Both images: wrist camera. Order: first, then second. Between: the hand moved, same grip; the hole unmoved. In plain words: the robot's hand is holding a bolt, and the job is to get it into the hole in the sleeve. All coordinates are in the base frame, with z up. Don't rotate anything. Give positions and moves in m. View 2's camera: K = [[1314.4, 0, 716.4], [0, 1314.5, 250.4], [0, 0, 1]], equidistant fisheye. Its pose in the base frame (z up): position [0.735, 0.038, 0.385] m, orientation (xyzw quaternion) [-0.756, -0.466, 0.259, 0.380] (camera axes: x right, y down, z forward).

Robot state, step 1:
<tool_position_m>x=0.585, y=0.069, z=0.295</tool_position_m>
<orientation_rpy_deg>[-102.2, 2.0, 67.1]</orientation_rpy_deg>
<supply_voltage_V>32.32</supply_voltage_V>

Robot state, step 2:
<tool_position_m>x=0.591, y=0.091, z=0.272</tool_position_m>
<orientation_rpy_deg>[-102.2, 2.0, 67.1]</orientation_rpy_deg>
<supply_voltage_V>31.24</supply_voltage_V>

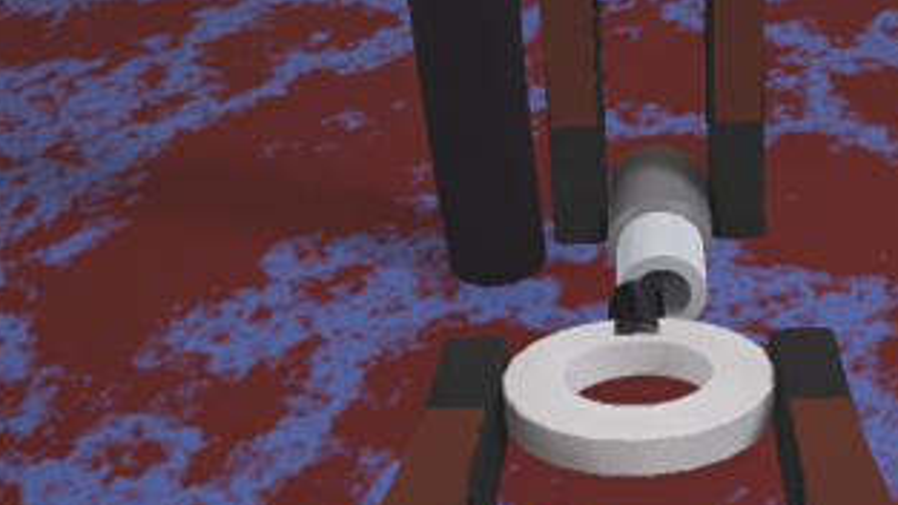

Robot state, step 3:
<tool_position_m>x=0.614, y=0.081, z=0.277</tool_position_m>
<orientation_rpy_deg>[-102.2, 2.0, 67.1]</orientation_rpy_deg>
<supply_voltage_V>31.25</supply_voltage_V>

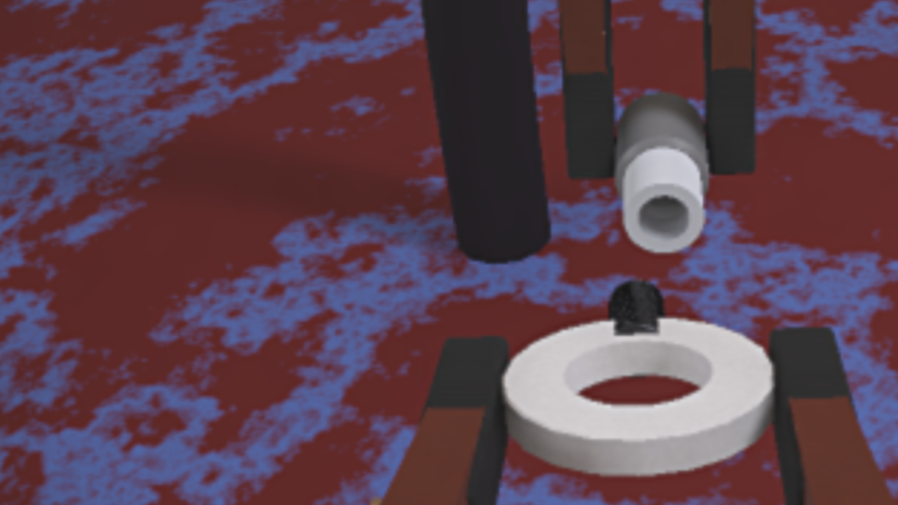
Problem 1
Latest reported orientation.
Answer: [-102.2, 2.0, 67.1]

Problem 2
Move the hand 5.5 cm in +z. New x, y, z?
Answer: x=0.614, y=0.081, z=0.332

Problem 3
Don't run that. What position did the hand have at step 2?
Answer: x=0.591, y=0.091, z=0.272

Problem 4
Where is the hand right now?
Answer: x=0.614, y=0.081, z=0.277
